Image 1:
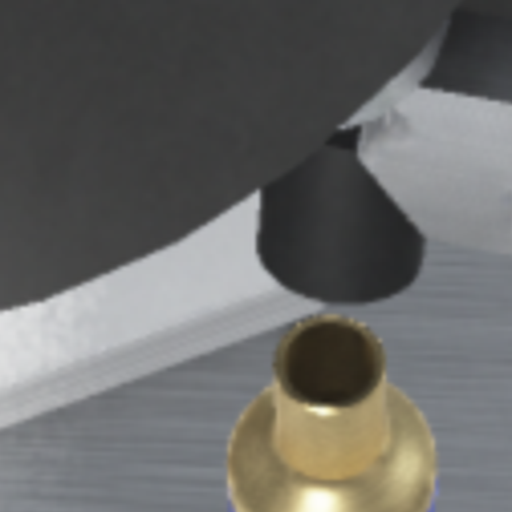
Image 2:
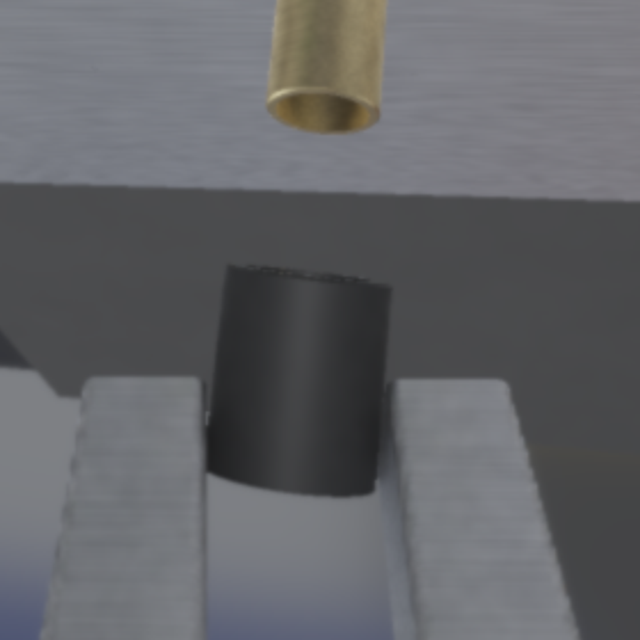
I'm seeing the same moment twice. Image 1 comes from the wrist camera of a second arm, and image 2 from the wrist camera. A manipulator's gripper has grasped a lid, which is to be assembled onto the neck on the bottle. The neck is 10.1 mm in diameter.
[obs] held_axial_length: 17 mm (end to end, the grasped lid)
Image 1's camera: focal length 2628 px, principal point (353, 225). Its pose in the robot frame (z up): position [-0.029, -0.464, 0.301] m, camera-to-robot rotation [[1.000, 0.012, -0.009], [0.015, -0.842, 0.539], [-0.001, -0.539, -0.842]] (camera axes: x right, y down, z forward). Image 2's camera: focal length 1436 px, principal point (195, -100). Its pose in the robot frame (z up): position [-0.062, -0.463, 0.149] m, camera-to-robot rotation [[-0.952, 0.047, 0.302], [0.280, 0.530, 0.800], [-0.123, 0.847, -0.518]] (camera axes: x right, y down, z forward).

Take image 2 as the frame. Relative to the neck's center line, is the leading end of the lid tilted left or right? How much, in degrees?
right, 1 deg
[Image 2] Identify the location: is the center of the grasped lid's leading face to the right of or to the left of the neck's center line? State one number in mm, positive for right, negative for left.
0.0
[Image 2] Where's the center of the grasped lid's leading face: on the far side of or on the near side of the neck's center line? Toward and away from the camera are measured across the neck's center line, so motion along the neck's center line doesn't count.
far side
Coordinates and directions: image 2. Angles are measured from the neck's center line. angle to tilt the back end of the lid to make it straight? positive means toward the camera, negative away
+19°
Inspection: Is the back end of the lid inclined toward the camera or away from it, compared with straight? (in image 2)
The back end is inclined 19° away from the camera.
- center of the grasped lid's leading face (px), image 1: (339, 252)
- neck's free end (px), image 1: (329, 362)
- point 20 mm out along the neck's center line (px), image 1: (327, 243)
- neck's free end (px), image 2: (322, 113)
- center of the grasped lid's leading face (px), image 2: (308, 273)
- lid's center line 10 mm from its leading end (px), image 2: (296, 395)
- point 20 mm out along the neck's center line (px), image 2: (303, 341)
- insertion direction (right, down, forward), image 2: [0.12, -0.85, 0.52]
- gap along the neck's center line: 13.3 mm
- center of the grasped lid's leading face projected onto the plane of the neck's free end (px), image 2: (320, 127)
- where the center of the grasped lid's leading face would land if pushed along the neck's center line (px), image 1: (340, 331)
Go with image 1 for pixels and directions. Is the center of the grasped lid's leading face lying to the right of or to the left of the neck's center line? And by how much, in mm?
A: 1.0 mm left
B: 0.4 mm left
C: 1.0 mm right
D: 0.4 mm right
C
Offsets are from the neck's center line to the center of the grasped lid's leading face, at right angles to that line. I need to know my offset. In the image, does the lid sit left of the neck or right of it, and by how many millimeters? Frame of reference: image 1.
Right of it, 1.0 mm
